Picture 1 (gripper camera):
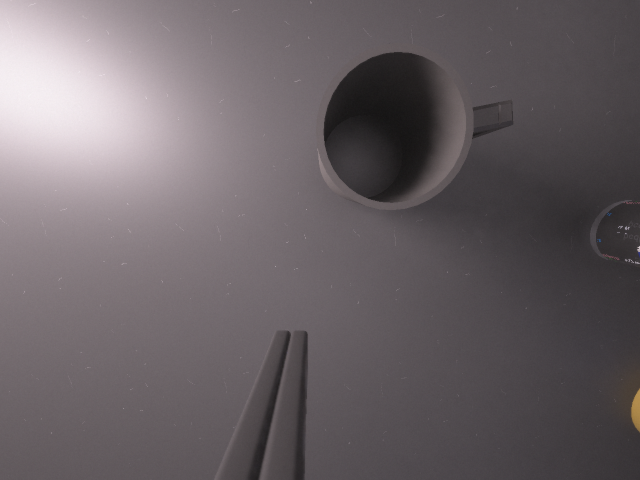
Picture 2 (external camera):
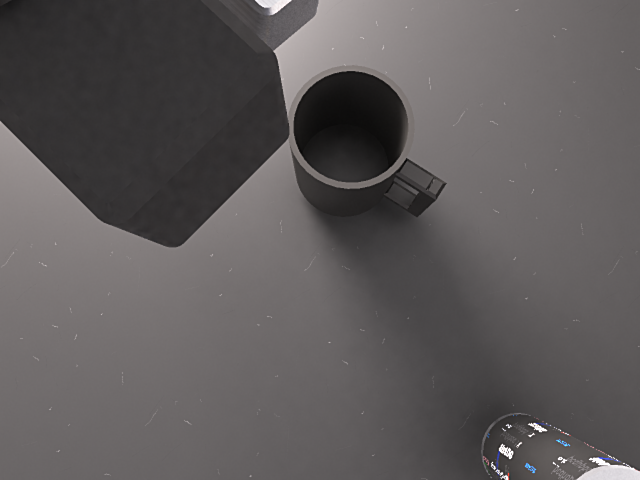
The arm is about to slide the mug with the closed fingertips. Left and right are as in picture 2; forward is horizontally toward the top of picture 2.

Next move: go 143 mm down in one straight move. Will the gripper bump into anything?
Yes
